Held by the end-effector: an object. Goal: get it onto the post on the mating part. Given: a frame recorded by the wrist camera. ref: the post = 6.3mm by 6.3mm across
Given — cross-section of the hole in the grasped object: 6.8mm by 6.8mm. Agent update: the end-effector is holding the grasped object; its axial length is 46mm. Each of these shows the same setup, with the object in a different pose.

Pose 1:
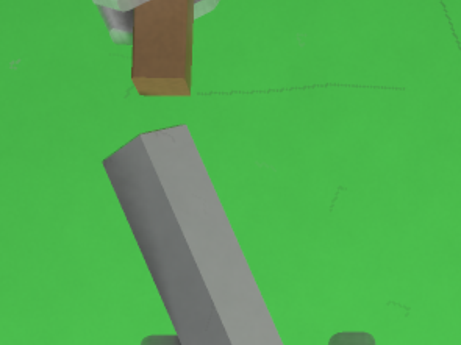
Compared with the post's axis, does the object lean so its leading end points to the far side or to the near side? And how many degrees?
5° to the far side

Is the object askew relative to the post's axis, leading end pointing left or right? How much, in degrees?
25° left

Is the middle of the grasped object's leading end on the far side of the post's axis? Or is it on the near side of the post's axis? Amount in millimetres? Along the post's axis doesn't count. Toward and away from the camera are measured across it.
5.7 mm to the far side

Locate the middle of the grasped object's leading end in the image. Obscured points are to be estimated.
(146, 149)

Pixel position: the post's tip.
(161, 87)

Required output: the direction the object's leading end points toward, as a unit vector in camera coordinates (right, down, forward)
[-0.40, -0.92, 0.05]

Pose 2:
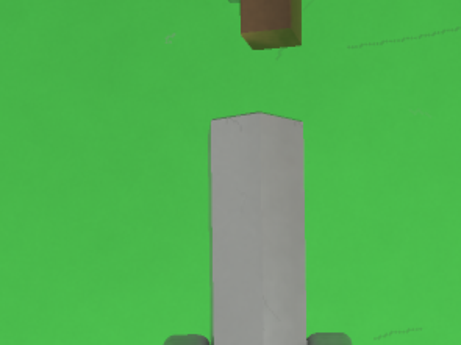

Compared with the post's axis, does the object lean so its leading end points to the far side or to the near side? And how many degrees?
2° to the far side

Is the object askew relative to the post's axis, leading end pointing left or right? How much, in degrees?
0°

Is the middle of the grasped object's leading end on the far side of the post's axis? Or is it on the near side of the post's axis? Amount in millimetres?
0.6 mm to the far side

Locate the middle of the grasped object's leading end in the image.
(254, 127)

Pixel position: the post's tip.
(271, 39)

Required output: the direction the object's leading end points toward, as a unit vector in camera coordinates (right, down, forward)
[-0.01, -1.00, 0.01]

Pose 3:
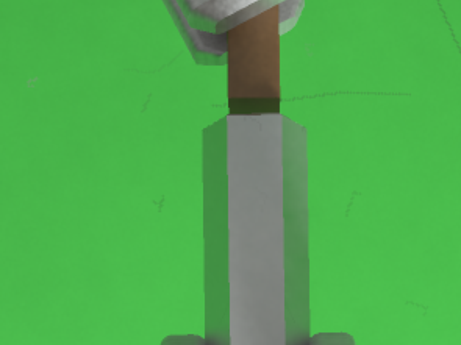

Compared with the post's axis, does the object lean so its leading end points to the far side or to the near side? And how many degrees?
0°

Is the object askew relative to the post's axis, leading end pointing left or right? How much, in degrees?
0°

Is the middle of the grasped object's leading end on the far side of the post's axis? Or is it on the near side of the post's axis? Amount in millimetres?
0.0 mm

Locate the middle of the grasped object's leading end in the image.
(254, 127)

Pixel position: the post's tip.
(254, 106)

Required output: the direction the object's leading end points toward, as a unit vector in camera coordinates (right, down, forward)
[-0.01, -1.00, 0.01]

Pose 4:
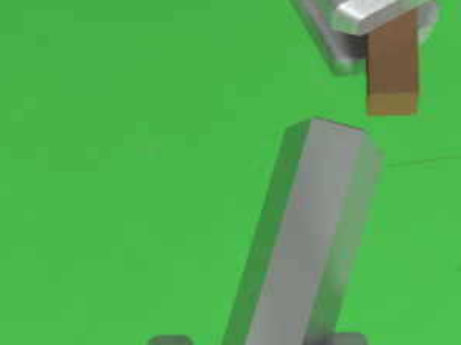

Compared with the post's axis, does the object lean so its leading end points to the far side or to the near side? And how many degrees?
0°

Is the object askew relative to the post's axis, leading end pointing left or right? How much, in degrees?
17° right

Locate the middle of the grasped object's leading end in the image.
(336, 139)

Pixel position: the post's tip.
(392, 104)

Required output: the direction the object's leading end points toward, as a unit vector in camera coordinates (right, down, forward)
[0.28, -0.96, 0.10]

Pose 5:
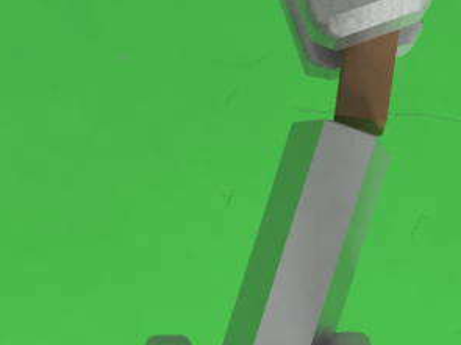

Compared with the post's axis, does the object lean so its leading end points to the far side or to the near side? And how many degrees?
0°

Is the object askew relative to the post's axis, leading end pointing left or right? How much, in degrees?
10° right

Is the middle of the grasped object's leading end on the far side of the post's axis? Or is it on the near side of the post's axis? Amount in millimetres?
0.9 mm to the near side

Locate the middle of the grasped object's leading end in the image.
(342, 138)

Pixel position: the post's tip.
(358, 126)

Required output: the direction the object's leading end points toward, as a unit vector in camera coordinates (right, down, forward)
[0.30, -0.95, 0.00]

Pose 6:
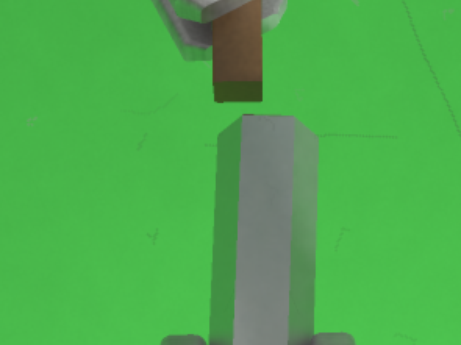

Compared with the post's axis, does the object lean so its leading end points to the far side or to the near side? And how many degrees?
3° to the far side

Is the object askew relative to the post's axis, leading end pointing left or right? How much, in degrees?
3° right

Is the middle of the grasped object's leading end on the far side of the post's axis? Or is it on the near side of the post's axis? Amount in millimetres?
0.8 mm to the near side

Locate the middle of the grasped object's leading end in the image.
(268, 133)

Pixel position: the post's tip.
(238, 92)

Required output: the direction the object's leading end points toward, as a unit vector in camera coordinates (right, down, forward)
[0.04, -0.99, 0.16]

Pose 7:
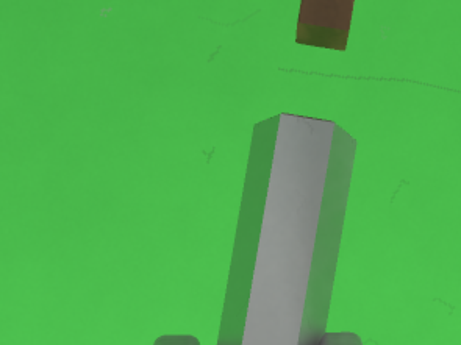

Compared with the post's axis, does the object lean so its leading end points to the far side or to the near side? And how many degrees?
0°

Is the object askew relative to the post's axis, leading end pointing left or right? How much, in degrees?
0°

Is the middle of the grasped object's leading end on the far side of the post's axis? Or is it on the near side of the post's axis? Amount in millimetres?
1.3 mm to the far side

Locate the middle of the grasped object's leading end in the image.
(306, 130)

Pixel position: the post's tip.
(321, 37)

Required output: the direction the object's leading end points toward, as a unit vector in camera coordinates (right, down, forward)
[0.17, -0.99, 0.03]

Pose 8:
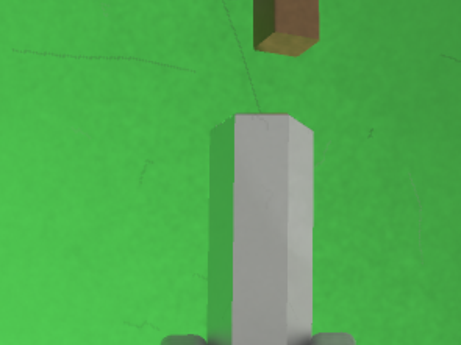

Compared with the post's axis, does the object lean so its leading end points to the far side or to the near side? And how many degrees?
3° to the far side

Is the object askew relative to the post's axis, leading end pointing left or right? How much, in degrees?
1° right

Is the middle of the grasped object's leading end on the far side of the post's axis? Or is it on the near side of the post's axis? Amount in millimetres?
0.7 mm to the far side

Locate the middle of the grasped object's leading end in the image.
(261, 128)

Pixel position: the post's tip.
(286, 44)

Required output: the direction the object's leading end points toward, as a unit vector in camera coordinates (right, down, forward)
[0.01, -1.00, 0.07]
